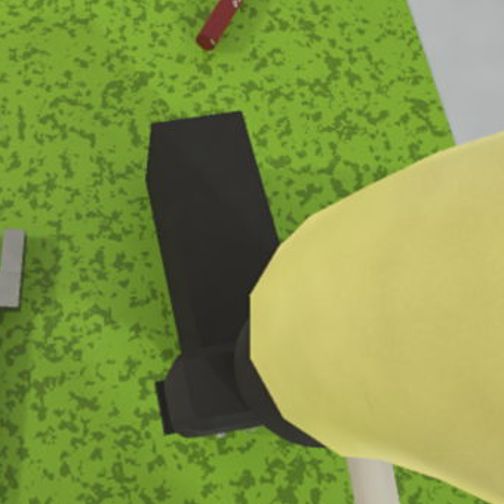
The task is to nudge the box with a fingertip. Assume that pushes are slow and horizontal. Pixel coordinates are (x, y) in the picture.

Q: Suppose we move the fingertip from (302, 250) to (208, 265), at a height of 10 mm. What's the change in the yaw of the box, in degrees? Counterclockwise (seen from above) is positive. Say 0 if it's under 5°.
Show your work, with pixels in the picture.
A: In the picture, it goes mostly left.
The center of mass is at (214, 249). Projected to the push's height, it's at (208, 264).
The push's line passes through the center of mass.
Pushing left, through the center of mass, slides it with almost no turn.
Answer: 0
